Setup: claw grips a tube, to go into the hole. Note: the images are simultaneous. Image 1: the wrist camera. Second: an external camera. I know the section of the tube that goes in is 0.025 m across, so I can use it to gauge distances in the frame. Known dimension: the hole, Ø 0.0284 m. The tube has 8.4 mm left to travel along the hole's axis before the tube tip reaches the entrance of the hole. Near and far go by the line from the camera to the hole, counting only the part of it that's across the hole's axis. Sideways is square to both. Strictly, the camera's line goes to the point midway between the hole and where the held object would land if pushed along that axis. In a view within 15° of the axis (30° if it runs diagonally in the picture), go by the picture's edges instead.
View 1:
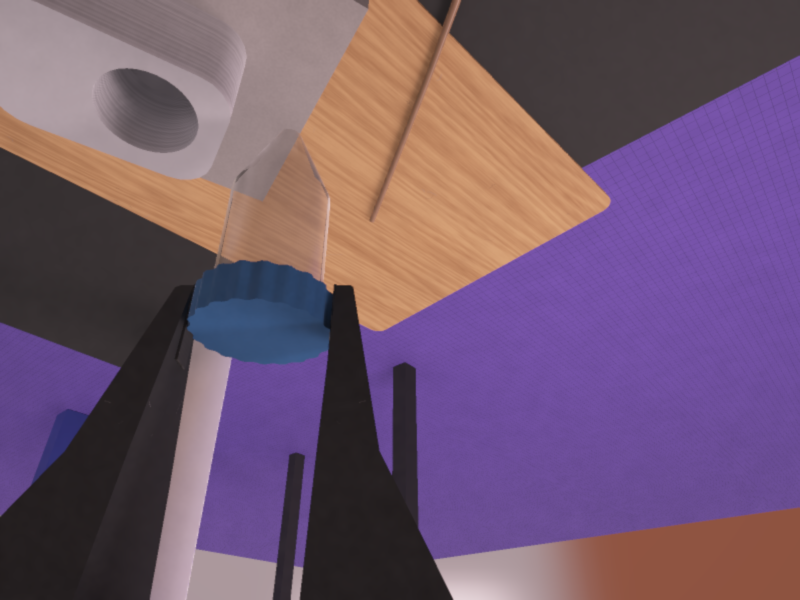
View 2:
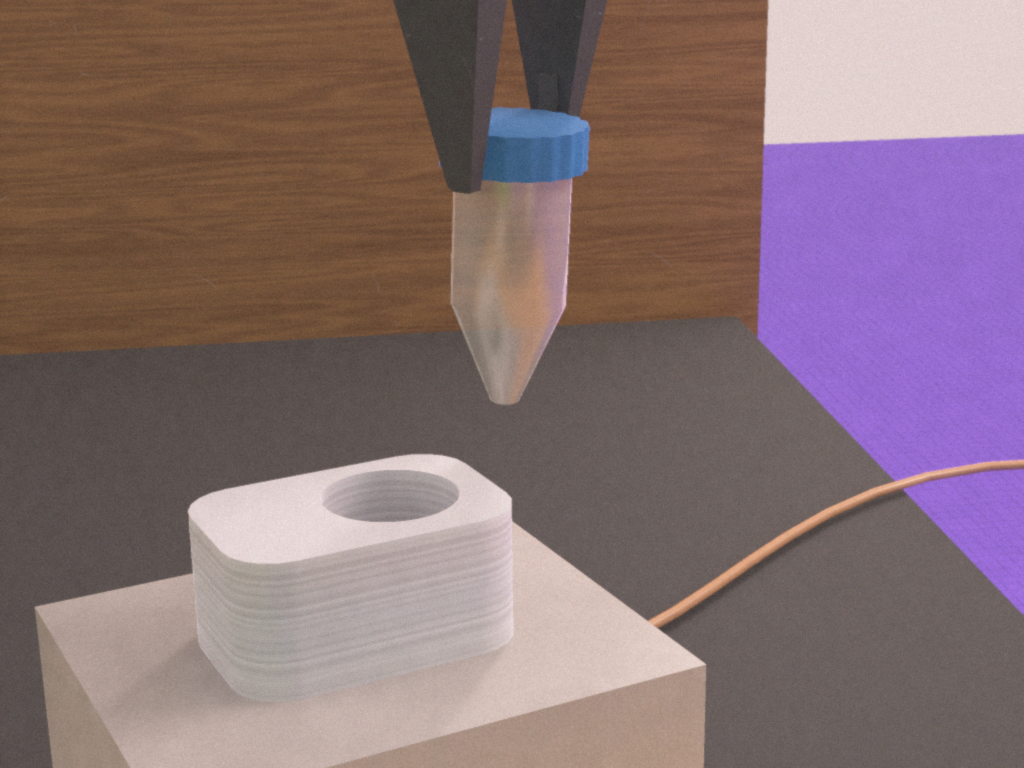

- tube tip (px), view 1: (290, 137)
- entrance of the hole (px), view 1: (146, 113)
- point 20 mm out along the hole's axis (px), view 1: (126, 161)
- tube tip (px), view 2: (504, 399)
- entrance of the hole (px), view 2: (390, 494)
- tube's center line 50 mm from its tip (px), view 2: (512, 178)
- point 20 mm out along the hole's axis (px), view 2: (386, 402)
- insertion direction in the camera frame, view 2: [0.01, 0.95, 0.31]
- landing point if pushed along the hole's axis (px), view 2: (505, 435)
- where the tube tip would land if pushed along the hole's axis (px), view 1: (293, 118)
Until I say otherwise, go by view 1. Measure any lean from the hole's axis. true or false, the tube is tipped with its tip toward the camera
true
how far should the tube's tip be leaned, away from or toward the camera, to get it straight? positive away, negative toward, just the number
+3°
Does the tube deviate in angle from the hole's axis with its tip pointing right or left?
left
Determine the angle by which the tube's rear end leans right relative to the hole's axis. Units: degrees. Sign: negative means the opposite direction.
2
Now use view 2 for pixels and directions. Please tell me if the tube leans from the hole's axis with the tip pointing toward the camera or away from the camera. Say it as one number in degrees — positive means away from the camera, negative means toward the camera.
2
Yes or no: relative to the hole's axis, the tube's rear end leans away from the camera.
no
